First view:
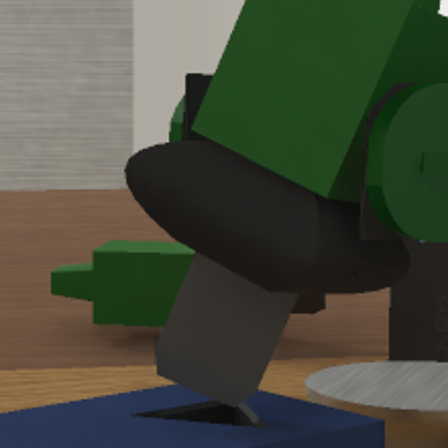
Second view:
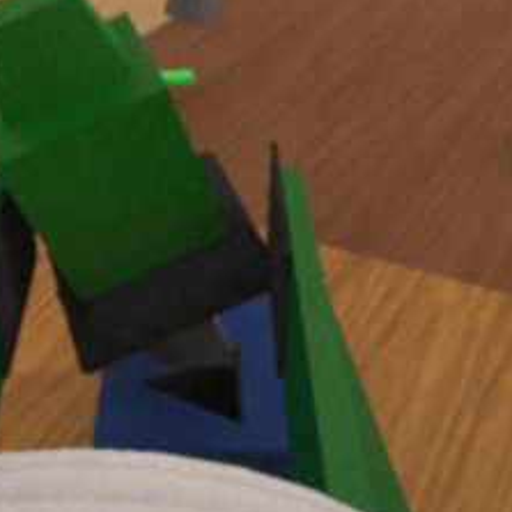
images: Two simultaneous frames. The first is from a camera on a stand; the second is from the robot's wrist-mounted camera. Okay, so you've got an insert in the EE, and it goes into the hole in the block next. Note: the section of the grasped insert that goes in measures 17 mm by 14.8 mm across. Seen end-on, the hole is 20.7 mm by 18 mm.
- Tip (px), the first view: (197, 385)
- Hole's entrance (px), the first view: (211, 412)
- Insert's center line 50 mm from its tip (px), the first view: (323, 93)
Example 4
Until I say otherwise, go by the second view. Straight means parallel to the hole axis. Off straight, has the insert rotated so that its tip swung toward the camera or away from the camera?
Away from the camera
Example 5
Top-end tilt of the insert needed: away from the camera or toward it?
The top end needs tilting 15.1° away from the camera.
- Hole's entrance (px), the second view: (206, 381)
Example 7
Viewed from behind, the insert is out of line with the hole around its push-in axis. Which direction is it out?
Counterclockwise
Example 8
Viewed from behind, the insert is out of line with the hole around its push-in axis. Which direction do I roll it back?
Clockwise
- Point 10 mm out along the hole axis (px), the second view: (206, 341)
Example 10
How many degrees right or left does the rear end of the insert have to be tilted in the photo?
17.1° right.
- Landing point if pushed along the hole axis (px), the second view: (204, 369)
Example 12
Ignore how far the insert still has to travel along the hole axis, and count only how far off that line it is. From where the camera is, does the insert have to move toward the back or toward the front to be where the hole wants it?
front
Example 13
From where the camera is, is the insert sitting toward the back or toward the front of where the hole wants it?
back
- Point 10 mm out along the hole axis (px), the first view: (211, 351)
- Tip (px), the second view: (204, 350)
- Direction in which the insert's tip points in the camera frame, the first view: [-0.38, 0.91, 0.19]
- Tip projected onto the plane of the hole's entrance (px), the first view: (196, 416)
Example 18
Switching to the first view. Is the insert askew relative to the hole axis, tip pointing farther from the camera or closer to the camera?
Farther
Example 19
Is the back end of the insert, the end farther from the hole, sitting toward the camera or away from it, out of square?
Toward the camera
